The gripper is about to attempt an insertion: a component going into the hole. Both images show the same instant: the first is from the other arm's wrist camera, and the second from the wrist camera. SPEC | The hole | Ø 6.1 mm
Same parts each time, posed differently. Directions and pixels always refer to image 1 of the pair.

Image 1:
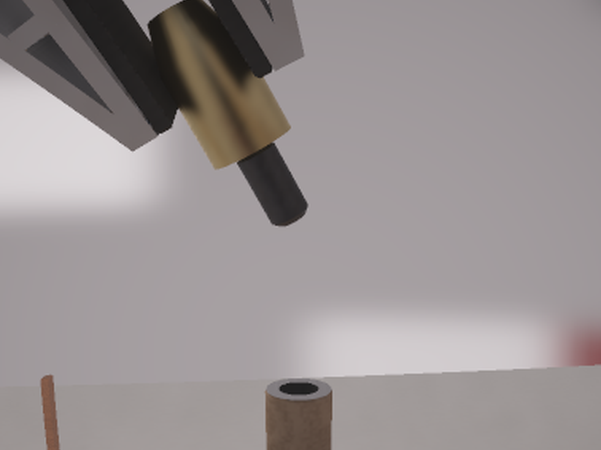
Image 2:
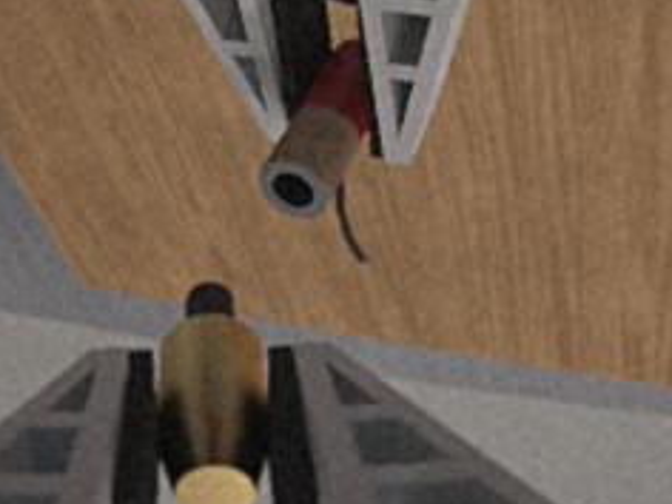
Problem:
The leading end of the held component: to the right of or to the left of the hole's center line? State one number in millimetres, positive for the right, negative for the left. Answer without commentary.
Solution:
-1

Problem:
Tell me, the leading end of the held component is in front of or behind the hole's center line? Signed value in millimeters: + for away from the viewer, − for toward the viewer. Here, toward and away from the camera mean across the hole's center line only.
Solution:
-6
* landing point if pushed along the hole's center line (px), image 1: (293, 403)

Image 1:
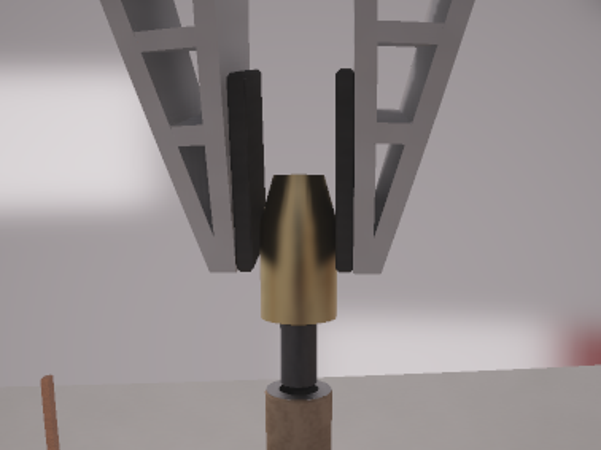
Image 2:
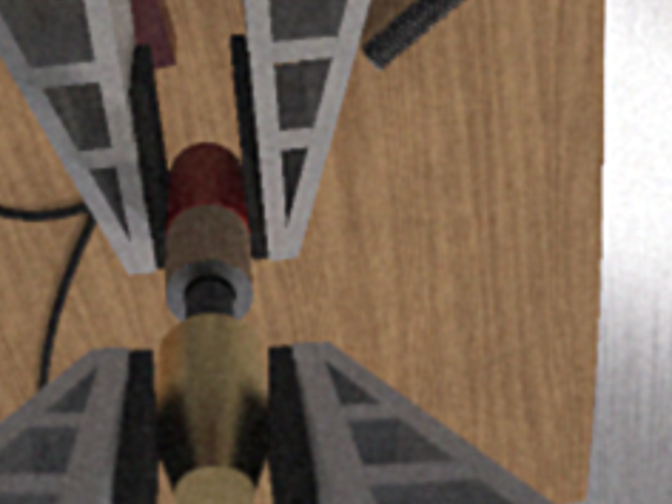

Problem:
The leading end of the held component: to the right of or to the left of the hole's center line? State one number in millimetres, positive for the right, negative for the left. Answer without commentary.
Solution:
0

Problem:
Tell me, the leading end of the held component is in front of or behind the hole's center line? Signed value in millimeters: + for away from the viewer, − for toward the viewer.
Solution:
0
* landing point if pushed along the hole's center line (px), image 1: (298, 388)

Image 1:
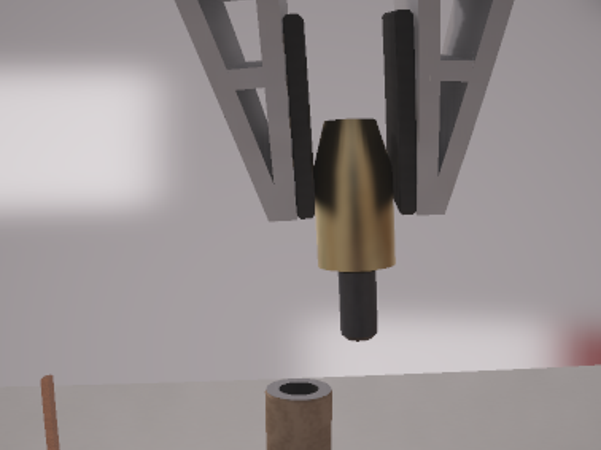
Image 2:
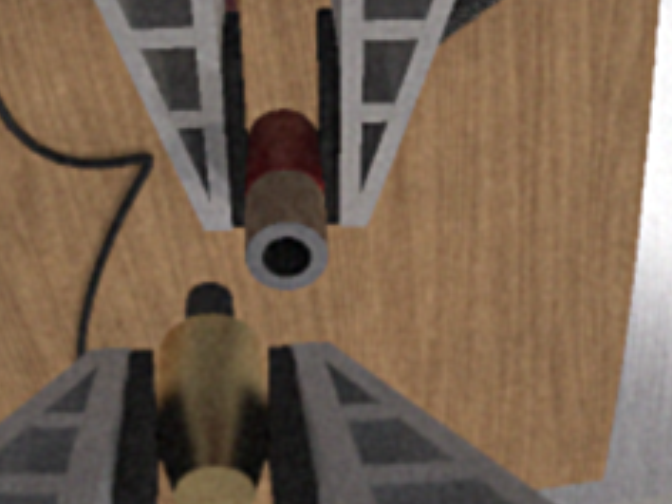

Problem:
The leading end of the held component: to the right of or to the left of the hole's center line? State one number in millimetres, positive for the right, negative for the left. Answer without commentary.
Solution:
+9
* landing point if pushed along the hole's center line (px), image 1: (357, 389)

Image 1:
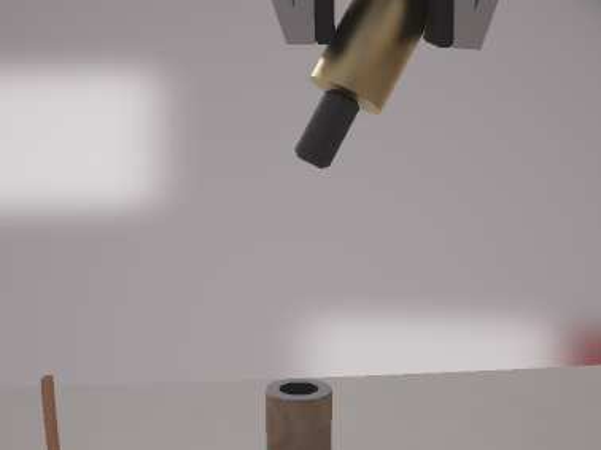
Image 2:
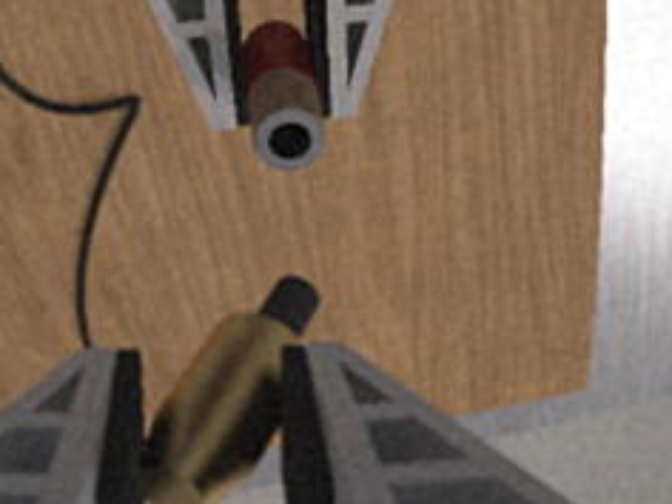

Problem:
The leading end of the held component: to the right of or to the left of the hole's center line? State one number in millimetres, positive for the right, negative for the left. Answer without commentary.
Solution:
+2

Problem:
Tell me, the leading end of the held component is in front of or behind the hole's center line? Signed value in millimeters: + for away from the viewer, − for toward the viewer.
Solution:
-1
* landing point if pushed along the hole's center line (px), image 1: (308, 390)

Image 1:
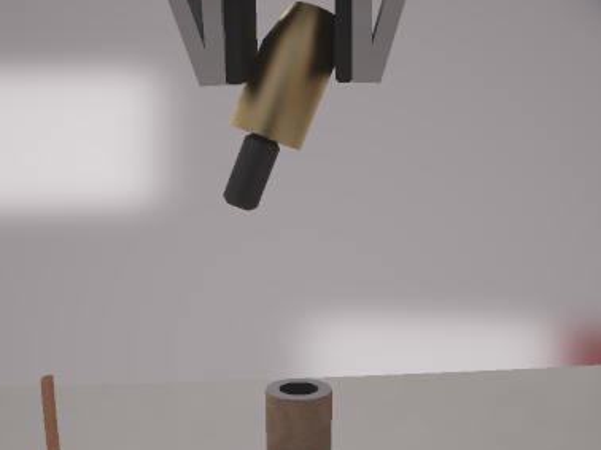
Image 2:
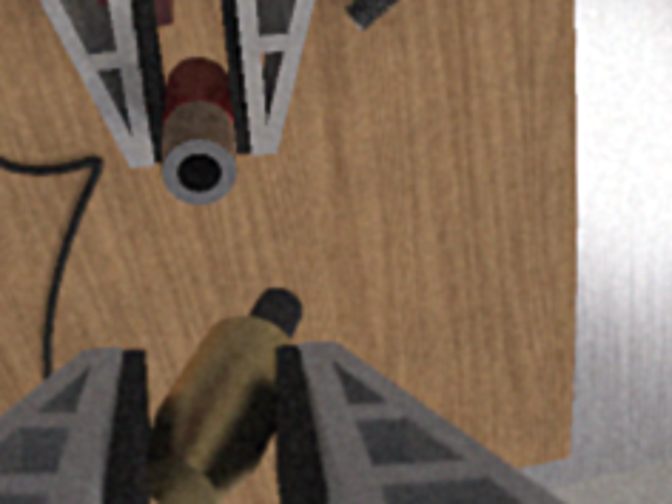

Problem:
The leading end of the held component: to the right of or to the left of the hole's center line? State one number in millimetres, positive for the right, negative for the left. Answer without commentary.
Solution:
-9

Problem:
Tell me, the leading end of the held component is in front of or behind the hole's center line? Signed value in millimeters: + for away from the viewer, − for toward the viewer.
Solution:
+4
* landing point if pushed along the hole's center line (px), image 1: (242, 381)

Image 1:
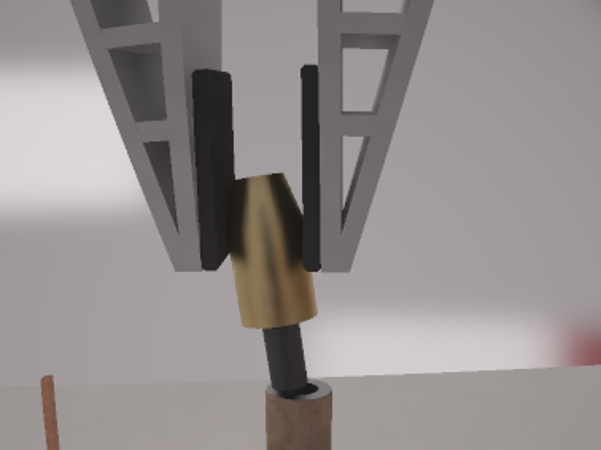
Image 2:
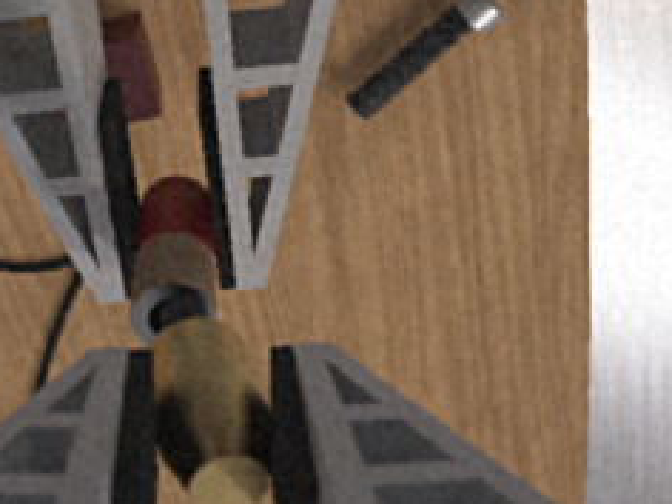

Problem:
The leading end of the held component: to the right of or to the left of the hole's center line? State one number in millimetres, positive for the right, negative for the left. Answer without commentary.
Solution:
-1

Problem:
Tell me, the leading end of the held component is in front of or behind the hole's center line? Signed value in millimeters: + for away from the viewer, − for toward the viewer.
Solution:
-1
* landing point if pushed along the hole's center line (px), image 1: (290, 392)
